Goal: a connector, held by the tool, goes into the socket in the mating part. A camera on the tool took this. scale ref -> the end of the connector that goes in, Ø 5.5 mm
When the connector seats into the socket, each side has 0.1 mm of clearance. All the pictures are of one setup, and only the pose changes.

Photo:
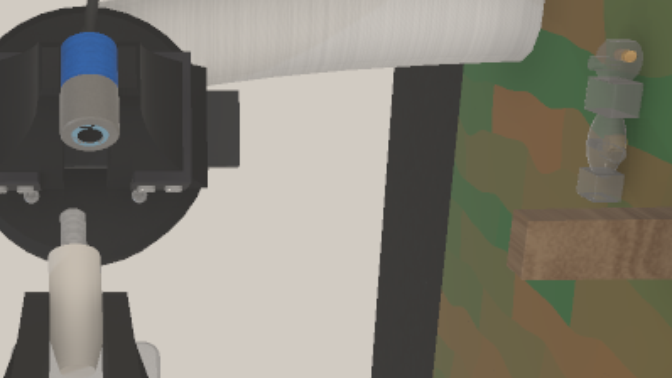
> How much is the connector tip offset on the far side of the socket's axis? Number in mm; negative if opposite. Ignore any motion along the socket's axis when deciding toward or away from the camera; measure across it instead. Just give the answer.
1.4
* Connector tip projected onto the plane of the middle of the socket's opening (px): (72, 139)
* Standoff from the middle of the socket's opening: 19.1 mm

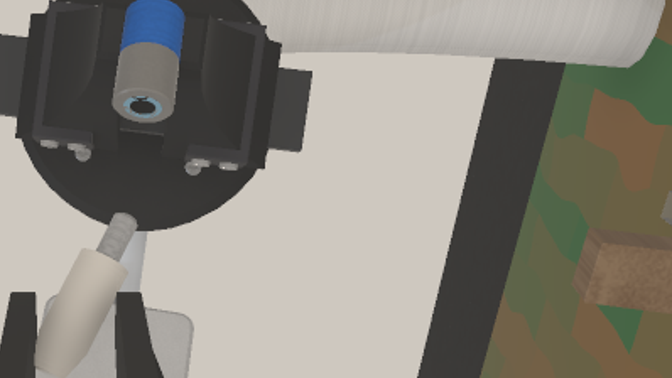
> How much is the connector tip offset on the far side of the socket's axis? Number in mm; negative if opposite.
4.0
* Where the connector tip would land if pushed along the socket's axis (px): (141, 116)
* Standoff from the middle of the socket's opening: 24.7 mm

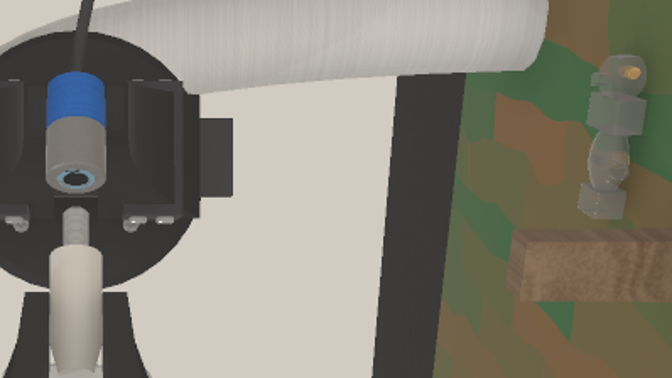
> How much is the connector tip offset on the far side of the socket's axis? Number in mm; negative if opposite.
0.0
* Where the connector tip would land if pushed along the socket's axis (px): (75, 179)
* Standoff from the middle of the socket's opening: 7.9 mm

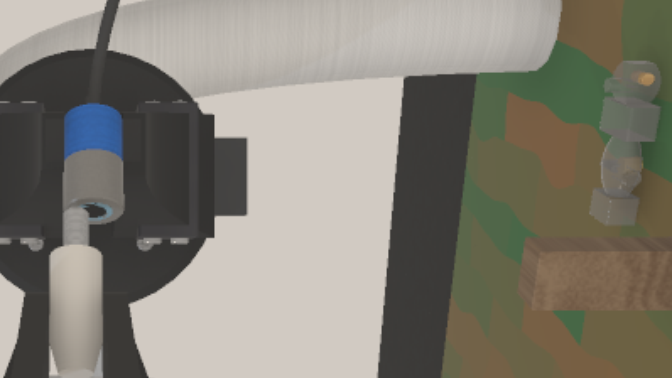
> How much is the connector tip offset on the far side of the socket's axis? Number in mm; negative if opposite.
-4.1
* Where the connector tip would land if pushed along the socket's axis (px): (75, 202)
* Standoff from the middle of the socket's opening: 1.9 mm

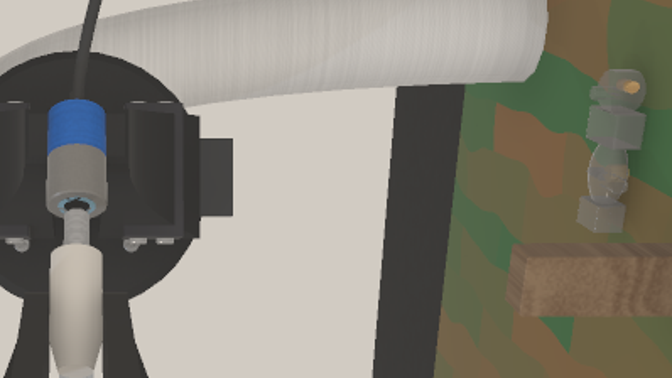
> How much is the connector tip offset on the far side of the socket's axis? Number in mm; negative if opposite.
-2.0
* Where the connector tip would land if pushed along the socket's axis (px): (76, 201)
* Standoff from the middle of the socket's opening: 2.7 mm

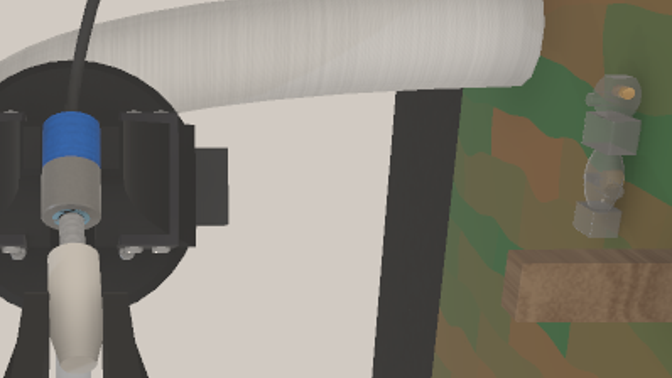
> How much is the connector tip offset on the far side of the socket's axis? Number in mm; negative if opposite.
-1.5
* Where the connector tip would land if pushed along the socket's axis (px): (71, 215)
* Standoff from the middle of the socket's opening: 0.7 mm

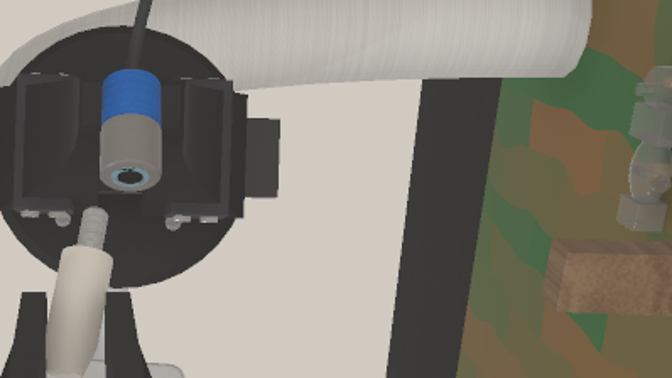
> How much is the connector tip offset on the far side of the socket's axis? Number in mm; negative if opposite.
0.0
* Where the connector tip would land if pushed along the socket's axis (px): (97, 176)
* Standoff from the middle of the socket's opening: 8.5 mm

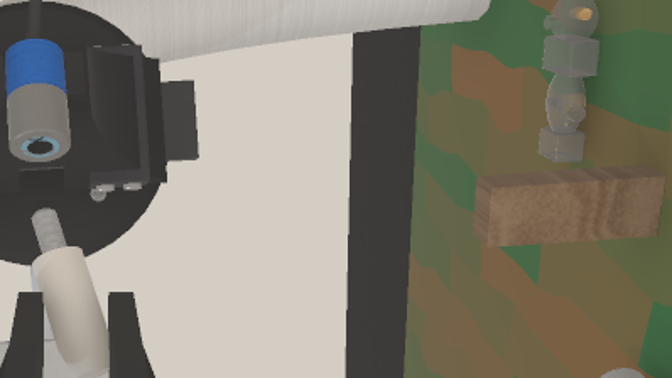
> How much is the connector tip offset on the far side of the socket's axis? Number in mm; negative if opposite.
2.9
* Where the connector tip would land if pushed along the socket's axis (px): (38, 154)
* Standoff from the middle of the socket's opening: 14.5 mm
